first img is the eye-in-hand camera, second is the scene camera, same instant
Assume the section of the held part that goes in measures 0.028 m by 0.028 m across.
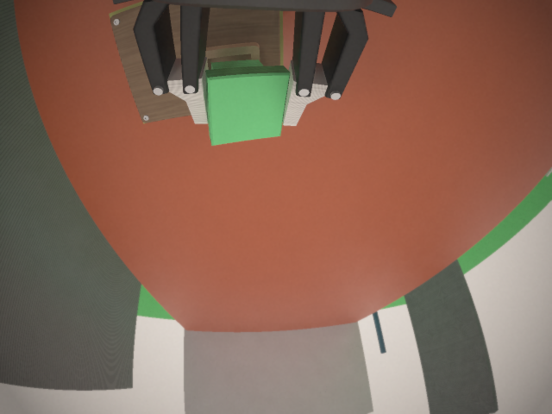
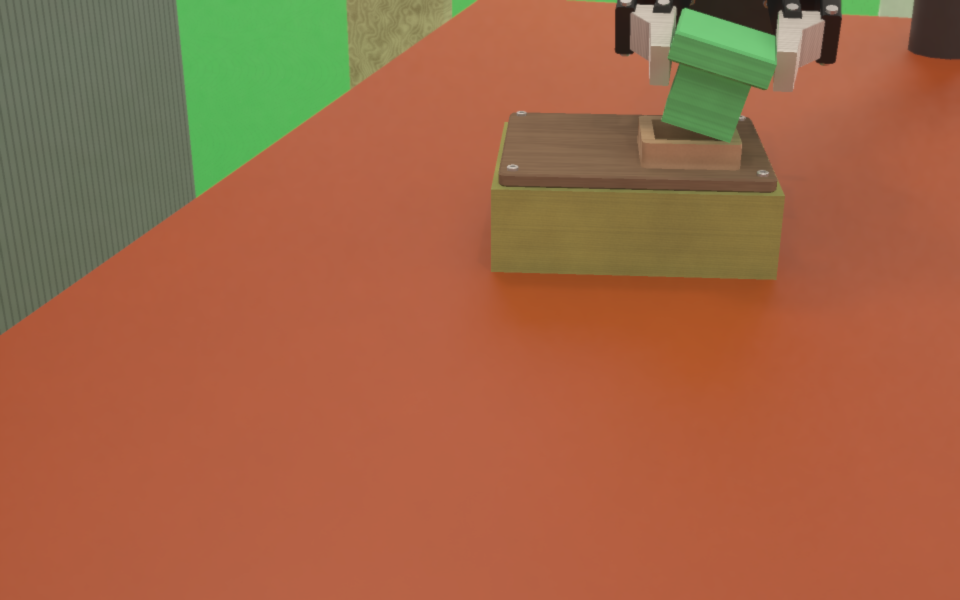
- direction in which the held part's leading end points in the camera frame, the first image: [-0.34, -0.77, 0.54]
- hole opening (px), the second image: (688, 129)
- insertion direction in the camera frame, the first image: [-0.09, -0.77, 0.63]
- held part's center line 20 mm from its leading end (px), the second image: (714, 74)
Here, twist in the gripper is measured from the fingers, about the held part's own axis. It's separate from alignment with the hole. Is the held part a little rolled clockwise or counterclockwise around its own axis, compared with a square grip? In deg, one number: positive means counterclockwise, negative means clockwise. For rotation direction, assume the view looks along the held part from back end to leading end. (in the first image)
0
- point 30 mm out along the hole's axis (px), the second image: (693, 55)
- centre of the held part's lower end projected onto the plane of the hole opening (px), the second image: (696, 131)
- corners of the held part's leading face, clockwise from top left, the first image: (211, 62), (258, 59), (254, 99), (212, 103)
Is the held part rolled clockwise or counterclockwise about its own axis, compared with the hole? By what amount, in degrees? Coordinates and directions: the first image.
7° clockwise
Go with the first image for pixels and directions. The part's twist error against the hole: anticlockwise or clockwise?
The twist error is clockwise.
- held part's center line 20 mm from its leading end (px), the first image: (241, 95)
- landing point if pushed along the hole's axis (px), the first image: (234, 79)
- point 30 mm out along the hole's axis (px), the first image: (225, 97)
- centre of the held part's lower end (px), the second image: (697, 120)
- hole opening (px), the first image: (229, 77)
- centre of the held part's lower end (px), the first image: (234, 81)
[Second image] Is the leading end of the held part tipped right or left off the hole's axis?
left
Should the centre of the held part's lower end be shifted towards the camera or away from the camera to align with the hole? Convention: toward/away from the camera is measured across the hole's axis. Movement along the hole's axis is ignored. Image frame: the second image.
away
